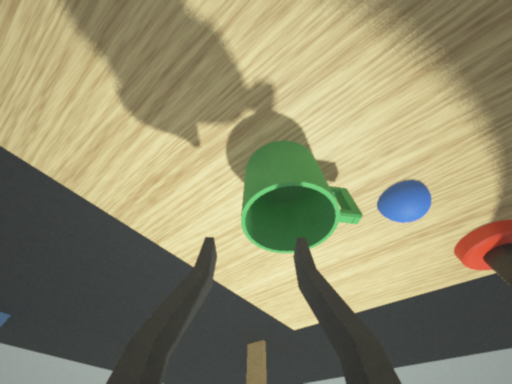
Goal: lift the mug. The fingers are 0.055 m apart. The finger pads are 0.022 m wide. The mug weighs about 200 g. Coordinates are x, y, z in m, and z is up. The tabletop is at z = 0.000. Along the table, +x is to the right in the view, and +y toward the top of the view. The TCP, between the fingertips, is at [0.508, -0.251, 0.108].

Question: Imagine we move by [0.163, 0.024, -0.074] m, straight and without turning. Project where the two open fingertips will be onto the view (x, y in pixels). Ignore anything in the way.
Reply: [403, 165] and [463, 165]

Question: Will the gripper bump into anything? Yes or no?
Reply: Yes

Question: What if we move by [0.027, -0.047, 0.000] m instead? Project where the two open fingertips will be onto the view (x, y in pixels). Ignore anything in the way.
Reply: [255, 284] and [321, 284]

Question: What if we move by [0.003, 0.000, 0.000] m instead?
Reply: [219, 246] and [298, 247]

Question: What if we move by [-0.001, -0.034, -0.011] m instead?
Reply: [221, 263] and [287, 263]

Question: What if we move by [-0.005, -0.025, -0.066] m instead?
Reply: [224, 211] and [277, 211]

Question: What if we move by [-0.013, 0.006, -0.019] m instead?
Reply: [201, 222] and [274, 222]

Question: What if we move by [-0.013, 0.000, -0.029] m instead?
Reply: [205, 218] and [273, 218]

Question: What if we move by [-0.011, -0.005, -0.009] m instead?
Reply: [204, 241] and [278, 242]

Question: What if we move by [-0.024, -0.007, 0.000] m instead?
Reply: [182, 253] and [259, 253]
